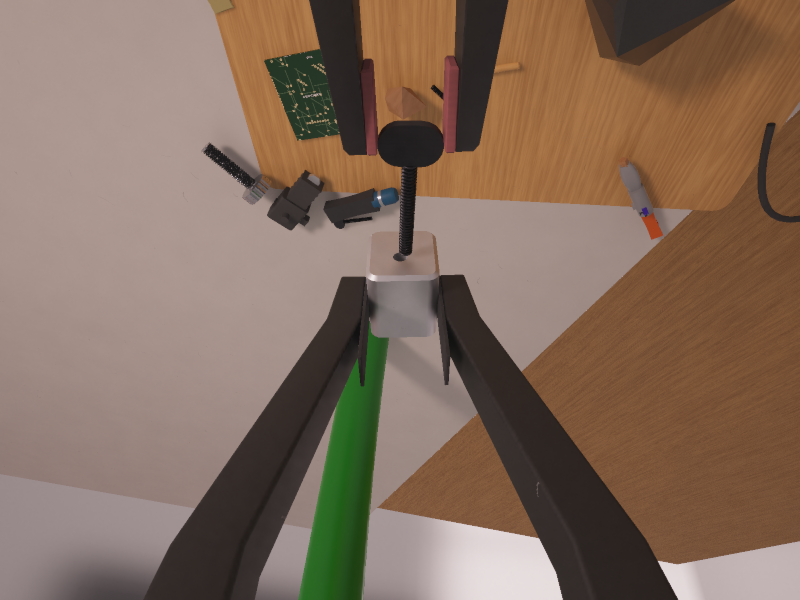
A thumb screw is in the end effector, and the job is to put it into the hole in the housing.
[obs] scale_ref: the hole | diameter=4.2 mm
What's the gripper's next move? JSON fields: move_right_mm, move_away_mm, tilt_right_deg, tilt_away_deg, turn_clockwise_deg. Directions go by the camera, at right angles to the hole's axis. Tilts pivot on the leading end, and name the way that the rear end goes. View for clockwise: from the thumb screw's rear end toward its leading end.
{"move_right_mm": -1.5, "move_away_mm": 0.6, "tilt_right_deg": -2, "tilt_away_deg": 7, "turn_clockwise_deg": 0}
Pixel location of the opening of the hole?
(400, 256)
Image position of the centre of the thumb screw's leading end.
(405, 251)
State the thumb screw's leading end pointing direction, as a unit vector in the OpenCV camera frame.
[-0.02, 0.63, 0.78]
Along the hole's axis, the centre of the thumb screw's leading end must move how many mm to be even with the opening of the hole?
2 mm
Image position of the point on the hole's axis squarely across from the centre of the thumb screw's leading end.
(400, 250)
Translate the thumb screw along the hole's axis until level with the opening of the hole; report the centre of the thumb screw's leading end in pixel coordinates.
(405, 258)
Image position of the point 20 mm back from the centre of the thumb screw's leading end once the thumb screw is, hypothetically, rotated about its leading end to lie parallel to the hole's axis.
(404, 189)
